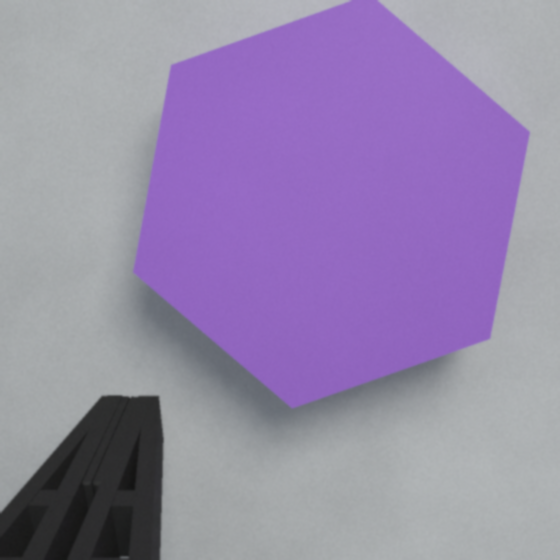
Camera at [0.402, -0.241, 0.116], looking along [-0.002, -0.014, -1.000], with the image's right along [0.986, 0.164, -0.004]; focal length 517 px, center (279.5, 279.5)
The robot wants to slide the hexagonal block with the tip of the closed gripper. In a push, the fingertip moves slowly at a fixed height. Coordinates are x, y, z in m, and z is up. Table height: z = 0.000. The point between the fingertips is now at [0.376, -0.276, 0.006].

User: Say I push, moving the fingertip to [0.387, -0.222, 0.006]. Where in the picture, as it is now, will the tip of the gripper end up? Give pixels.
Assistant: [227, 173]

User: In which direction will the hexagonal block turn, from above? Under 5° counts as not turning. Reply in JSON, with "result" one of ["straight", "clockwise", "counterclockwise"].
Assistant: {"result": "clockwise"}

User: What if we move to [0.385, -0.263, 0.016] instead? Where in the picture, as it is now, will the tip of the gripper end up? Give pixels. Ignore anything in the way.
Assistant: [174, 372]

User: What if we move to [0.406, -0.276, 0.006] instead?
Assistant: [270, 440]

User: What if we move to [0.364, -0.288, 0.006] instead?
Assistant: [72, 462]
